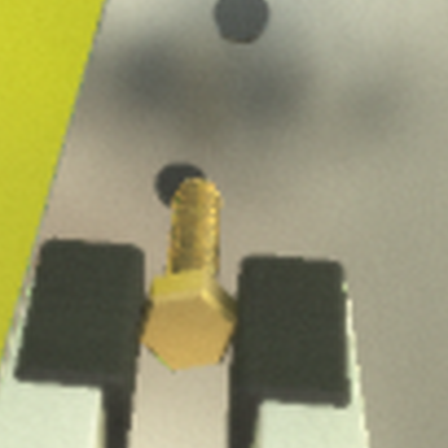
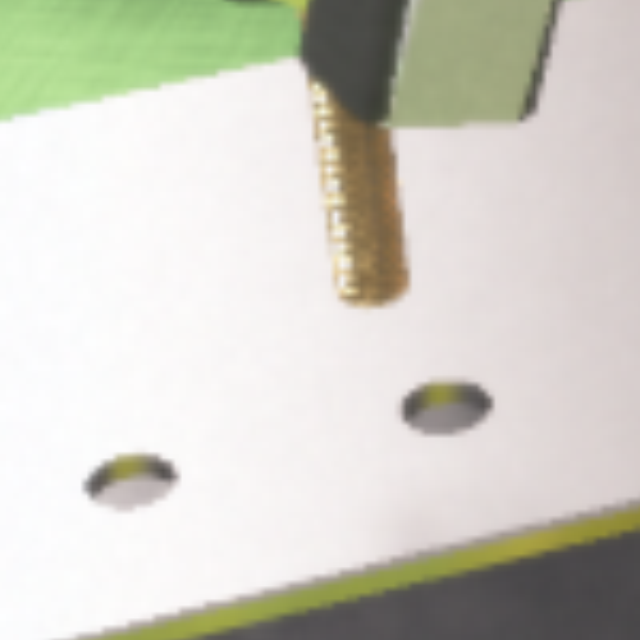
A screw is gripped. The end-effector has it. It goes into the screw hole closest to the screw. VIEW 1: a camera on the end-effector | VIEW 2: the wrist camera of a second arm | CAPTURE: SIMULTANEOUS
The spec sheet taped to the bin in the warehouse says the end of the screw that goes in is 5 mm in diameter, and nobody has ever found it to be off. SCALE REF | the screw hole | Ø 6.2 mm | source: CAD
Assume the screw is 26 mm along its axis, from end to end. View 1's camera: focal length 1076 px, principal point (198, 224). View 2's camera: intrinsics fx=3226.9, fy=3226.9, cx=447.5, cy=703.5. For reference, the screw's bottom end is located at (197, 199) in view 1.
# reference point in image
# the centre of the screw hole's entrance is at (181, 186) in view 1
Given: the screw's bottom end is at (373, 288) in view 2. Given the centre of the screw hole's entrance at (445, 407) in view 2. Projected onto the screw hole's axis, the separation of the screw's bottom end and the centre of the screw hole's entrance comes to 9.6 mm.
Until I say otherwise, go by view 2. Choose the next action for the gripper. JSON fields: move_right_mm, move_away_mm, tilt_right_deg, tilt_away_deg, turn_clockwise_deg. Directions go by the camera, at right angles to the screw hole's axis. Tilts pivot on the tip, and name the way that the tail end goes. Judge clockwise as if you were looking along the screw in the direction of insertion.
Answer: {"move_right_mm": 3.8, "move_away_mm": -0.5, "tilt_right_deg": 0, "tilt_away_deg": 0, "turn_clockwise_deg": 0}
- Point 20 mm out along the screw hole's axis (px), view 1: (171, 272)
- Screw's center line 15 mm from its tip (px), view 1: (192, 269)
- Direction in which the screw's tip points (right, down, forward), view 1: [0.03, -0.46, 0.89]
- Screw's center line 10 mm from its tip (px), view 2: (356, 154)
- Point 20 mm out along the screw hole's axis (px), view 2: (417, 145)
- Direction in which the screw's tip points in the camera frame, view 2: [0.09, 0.74, 0.66]
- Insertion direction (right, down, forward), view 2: [0.09, 0.74, 0.66]
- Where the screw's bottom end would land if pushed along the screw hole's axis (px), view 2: (387, 409)
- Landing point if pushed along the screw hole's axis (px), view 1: (200, 162)
